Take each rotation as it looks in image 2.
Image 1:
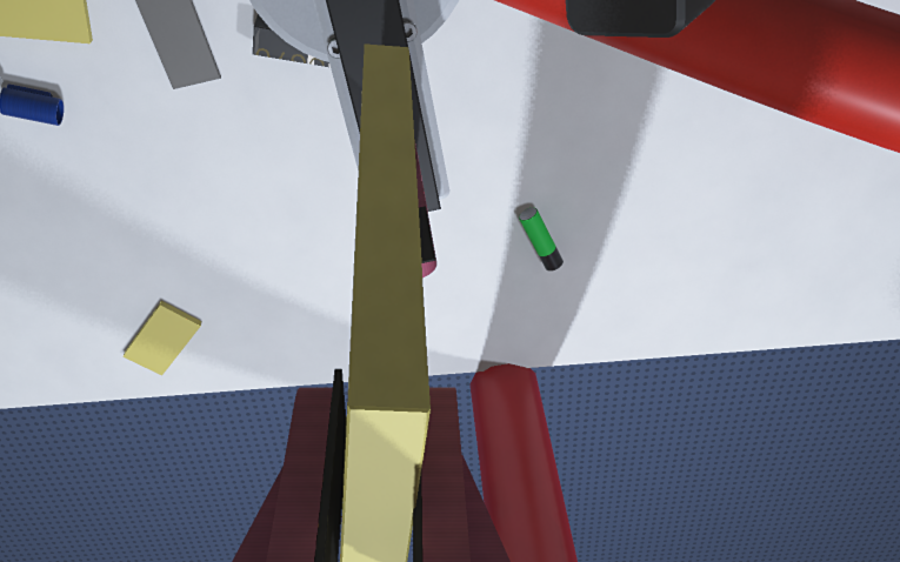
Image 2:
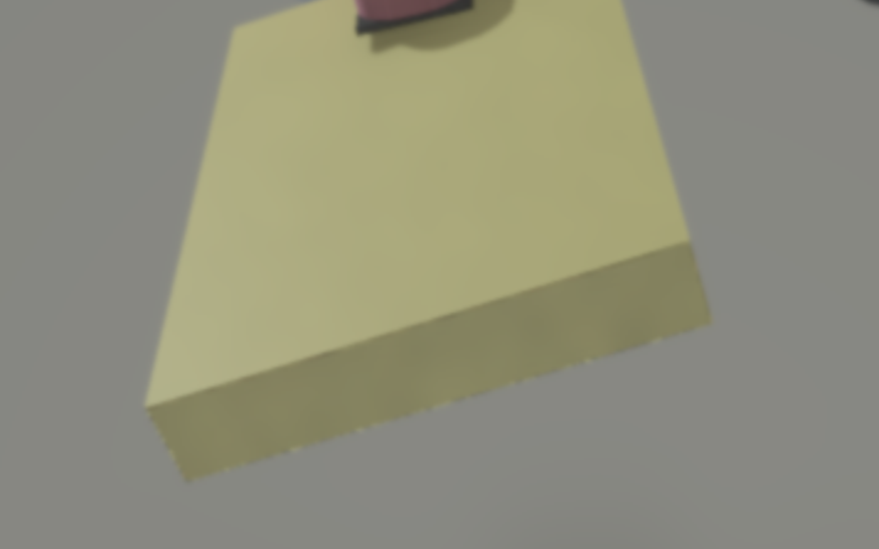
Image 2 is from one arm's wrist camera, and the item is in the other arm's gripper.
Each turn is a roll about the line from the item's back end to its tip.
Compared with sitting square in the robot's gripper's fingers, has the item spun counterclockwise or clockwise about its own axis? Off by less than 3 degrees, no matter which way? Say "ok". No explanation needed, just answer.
Counterclockwise
